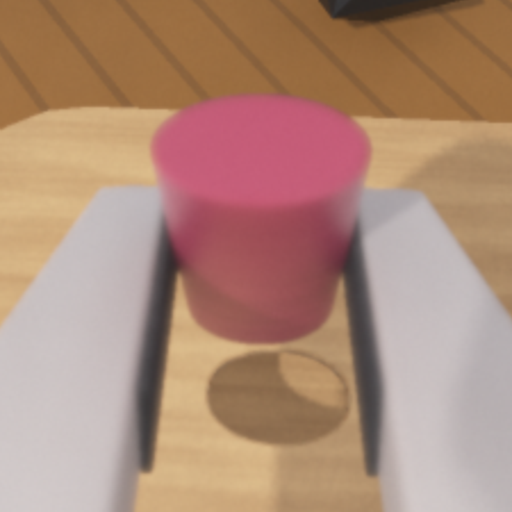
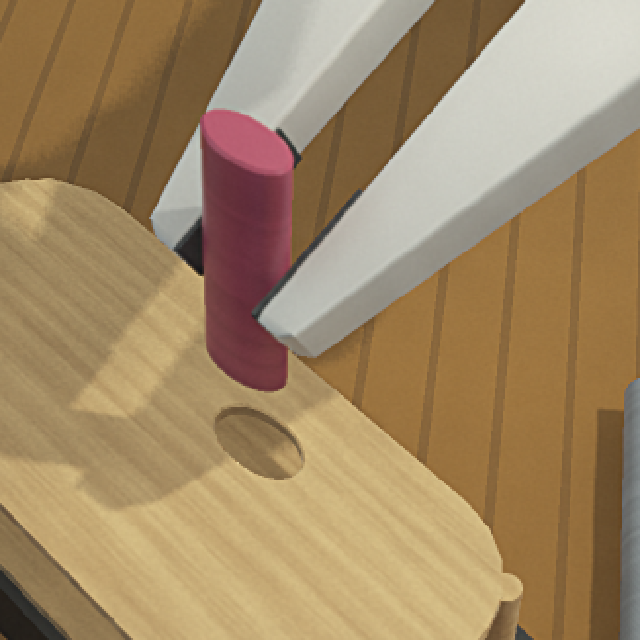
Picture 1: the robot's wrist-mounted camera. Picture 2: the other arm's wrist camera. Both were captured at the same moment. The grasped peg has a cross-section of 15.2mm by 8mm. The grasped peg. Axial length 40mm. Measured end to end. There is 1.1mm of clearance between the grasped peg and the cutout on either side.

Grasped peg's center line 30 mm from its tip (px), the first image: (260, 197)

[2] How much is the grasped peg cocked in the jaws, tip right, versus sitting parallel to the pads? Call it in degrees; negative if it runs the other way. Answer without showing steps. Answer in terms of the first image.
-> 0
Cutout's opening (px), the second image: (258, 440)

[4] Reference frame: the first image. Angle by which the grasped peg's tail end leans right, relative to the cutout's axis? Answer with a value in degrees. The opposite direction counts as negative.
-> -1
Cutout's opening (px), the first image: (278, 394)
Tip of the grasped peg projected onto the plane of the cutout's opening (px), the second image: (249, 464)
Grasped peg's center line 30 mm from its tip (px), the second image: (245, 199)
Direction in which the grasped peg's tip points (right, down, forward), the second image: [-0.06, 0.63, 0.77]
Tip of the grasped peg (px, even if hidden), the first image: (260, 303)

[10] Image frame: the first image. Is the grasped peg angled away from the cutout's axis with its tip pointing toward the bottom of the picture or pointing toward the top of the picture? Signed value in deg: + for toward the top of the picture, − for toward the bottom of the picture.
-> 1
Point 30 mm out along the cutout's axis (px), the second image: (254, 299)
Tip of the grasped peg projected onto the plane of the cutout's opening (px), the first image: (256, 355)
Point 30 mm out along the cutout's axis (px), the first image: (289, 328)

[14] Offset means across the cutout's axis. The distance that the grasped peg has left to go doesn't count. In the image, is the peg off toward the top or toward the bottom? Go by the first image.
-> Top

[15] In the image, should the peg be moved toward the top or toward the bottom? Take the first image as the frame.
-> Bottom
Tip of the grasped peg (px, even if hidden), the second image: (245, 361)

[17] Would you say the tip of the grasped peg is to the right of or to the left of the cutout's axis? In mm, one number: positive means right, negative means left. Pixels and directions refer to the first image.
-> -2.6

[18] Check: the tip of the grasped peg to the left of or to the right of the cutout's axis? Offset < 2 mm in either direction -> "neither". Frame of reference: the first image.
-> Left
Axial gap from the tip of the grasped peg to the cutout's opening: 22.4 mm
